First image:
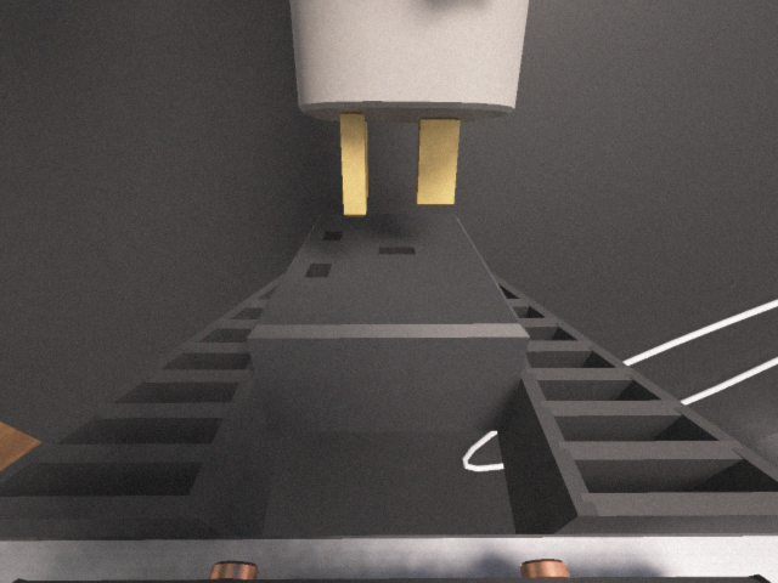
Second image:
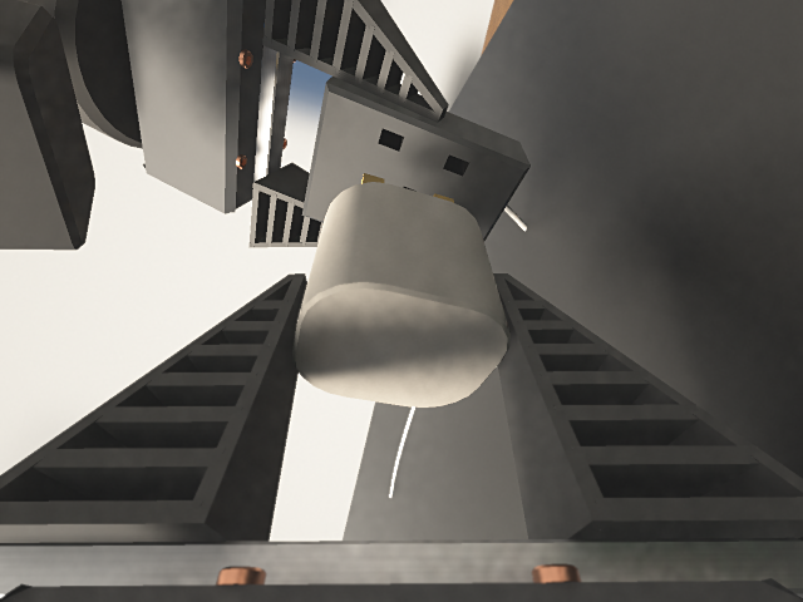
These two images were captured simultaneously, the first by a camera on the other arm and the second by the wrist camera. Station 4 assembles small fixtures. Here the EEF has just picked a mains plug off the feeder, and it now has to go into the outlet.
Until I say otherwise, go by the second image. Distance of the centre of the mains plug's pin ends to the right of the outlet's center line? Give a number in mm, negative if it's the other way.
-3.0

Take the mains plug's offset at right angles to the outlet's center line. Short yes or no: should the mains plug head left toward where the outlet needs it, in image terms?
No

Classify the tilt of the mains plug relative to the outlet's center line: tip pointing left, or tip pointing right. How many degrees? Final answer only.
left, 5°

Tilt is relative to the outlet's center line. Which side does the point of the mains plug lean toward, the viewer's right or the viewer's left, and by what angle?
The viewer's left, 5°

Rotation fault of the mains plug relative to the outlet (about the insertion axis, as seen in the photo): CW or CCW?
CCW

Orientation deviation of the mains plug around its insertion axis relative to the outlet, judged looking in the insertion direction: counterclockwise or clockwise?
counterclockwise

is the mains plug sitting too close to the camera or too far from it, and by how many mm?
too far from the camera, 7.9 mm

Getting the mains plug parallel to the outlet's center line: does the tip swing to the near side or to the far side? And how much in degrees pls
far side, 2°

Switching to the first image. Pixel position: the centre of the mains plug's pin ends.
(400, 204)

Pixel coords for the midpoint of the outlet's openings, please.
(365, 250)

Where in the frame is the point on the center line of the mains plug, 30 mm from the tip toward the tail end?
(404, 45)

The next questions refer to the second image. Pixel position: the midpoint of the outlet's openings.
(413, 180)

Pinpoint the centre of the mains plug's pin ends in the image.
(398, 217)

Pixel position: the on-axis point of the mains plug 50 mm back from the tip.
(398, 337)

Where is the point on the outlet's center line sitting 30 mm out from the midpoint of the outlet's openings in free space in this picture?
(407, 227)

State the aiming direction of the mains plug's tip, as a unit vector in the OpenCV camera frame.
[-0.01, -0.70, 0.71]

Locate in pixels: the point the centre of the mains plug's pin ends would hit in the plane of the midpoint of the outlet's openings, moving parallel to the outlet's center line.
(401, 200)

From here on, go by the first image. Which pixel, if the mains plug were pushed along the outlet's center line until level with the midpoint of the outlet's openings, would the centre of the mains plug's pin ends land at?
(400, 252)

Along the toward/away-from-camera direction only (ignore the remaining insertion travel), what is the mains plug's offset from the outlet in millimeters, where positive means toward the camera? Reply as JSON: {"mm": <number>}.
{"mm": 1.4}

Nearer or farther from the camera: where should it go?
farther
